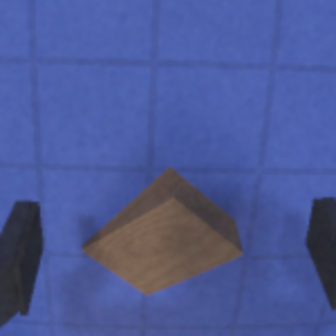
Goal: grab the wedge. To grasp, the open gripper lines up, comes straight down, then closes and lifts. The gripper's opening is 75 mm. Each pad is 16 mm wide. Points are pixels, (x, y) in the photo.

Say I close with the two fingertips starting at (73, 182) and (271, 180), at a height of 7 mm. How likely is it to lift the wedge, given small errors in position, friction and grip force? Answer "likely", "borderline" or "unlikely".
unlikely
